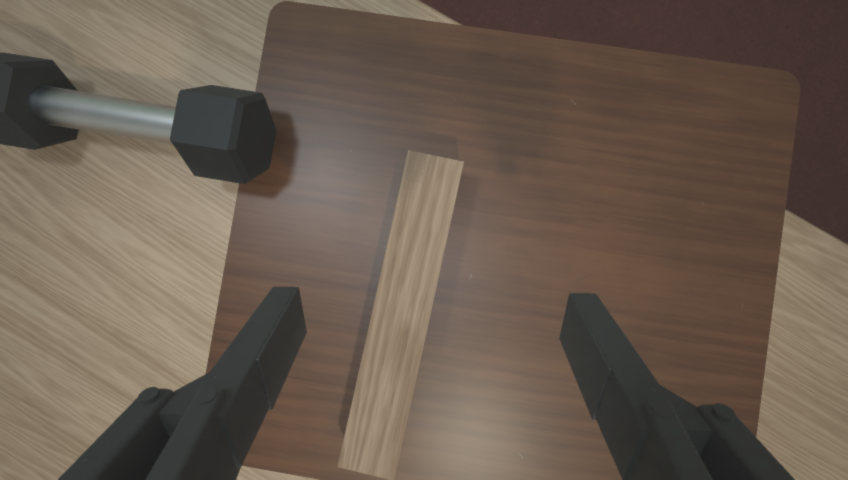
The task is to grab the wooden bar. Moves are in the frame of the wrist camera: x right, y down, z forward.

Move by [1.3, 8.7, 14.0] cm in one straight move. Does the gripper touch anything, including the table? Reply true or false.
true

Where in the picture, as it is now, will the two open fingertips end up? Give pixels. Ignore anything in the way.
[378, 390] and [513, 393]

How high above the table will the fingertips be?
-3.2 cm

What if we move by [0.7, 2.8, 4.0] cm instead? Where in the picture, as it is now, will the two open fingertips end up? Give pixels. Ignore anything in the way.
[342, 351] and [548, 356]

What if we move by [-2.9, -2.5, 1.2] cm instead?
[244, 245] and [484, 250]

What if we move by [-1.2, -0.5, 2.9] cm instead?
[297, 288] and [514, 293]

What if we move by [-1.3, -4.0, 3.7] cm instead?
[301, 214] and [509, 217]

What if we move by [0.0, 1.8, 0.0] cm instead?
[303, 356] and [563, 363]

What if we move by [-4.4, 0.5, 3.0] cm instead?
[230, 308] and [446, 313]

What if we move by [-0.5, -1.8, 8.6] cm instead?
[339, 256] and [504, 259]
